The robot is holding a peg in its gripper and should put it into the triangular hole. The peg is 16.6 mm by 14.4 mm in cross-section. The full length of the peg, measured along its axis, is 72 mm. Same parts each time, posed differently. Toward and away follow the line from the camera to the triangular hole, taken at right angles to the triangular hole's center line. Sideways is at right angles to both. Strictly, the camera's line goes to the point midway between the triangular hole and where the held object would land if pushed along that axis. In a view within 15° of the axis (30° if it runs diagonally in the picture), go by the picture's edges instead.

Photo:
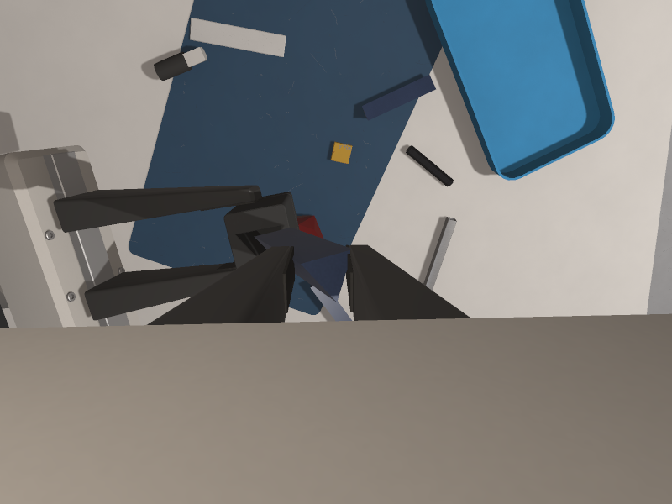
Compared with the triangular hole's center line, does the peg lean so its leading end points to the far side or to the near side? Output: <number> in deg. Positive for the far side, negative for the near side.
+15
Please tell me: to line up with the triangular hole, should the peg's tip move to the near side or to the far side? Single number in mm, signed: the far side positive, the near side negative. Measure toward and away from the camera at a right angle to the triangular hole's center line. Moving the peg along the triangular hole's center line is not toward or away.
+4.6

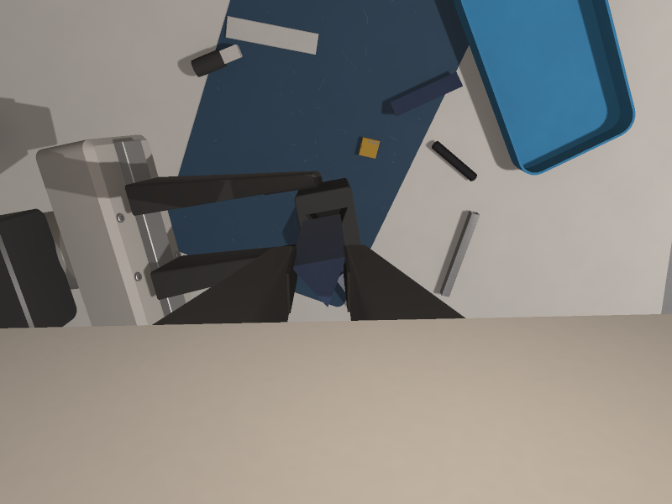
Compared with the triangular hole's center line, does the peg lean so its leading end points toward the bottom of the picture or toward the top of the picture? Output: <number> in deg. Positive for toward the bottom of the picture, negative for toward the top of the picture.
0
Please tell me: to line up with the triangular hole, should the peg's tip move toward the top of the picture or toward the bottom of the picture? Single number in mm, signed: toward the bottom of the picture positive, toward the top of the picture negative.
+1.5

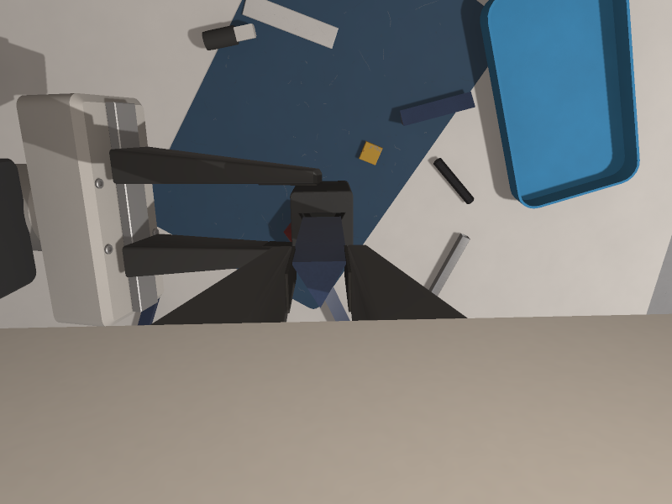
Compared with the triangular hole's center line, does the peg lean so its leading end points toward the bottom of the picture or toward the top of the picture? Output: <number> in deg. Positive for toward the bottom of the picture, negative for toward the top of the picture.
0
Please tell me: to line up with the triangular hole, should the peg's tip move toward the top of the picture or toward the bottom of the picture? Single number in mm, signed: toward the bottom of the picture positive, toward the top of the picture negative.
0.0

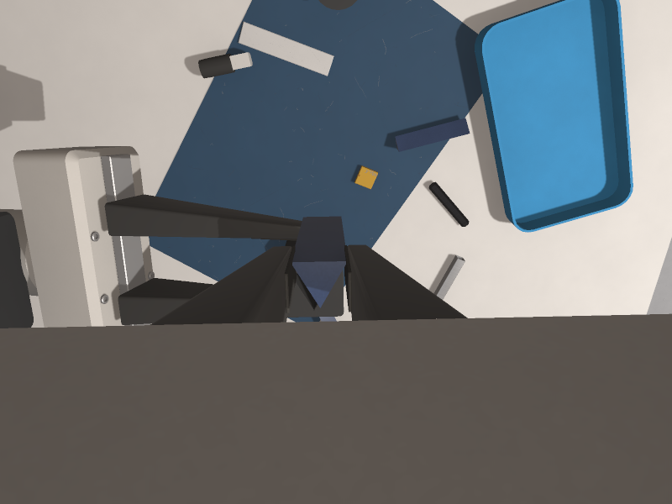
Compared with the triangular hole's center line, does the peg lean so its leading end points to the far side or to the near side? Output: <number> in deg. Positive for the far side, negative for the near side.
0
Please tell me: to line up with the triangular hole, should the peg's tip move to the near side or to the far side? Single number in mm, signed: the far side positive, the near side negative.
+27.2

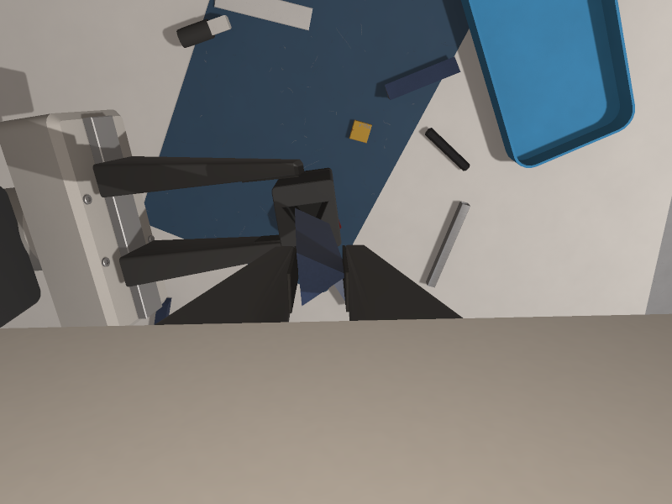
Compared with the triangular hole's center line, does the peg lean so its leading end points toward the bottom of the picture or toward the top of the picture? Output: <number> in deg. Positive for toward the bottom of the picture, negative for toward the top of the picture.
+2
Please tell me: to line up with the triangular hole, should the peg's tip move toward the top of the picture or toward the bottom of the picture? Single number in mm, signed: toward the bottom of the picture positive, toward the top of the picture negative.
-2.2

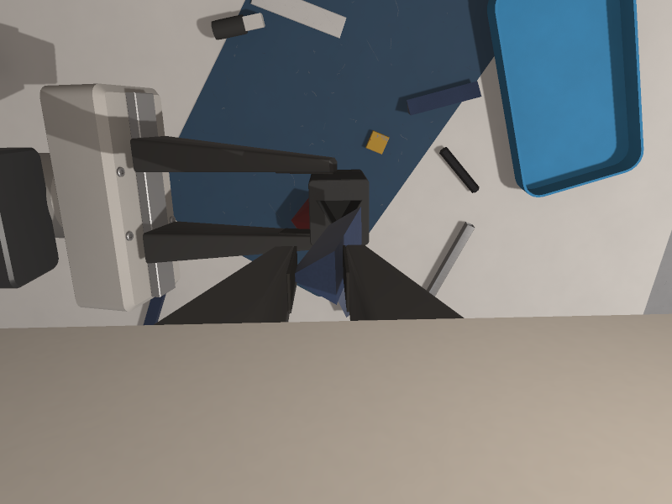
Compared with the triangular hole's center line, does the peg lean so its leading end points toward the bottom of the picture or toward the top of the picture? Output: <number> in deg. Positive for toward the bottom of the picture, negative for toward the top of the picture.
0
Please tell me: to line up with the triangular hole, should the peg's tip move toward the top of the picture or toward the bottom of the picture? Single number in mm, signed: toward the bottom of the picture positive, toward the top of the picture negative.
-2.8

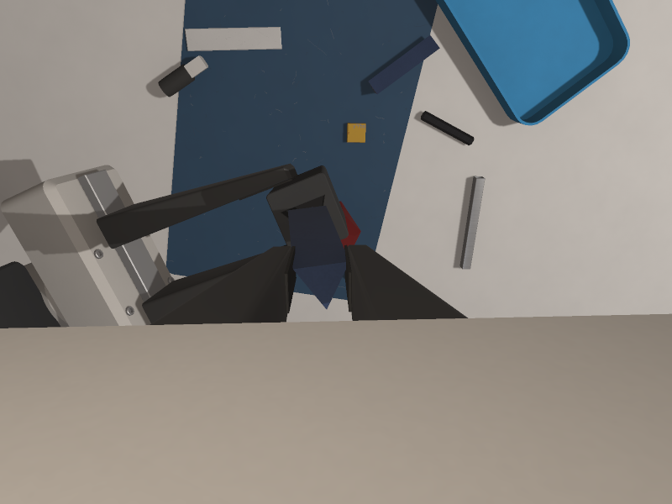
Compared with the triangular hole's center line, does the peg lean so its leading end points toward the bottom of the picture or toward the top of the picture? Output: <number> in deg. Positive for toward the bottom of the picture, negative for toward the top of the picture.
-4
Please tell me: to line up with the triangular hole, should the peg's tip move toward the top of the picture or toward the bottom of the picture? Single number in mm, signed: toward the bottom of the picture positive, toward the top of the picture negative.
-0.7
